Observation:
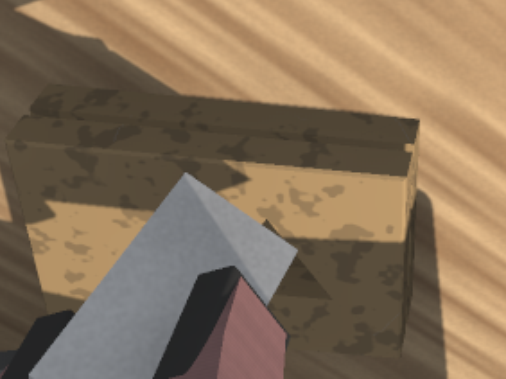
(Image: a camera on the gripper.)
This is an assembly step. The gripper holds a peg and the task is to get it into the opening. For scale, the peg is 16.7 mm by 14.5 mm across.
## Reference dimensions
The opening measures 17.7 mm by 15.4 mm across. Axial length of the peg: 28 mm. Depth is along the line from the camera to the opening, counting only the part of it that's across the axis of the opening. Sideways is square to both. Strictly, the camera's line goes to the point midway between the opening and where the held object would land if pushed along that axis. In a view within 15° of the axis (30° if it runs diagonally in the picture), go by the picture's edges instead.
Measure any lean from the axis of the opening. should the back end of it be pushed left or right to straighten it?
right

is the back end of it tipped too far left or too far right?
left

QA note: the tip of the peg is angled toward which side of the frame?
Right

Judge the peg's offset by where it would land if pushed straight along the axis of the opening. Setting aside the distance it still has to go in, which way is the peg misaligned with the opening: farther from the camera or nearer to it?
Nearer

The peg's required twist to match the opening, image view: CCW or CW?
CW

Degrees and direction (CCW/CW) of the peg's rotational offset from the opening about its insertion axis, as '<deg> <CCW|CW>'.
27 CCW

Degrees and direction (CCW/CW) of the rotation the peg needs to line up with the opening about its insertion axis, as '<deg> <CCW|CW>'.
27 CW

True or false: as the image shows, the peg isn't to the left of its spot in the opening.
False

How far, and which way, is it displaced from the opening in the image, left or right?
7.4 mm left

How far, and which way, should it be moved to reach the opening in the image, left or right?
7.4 mm right
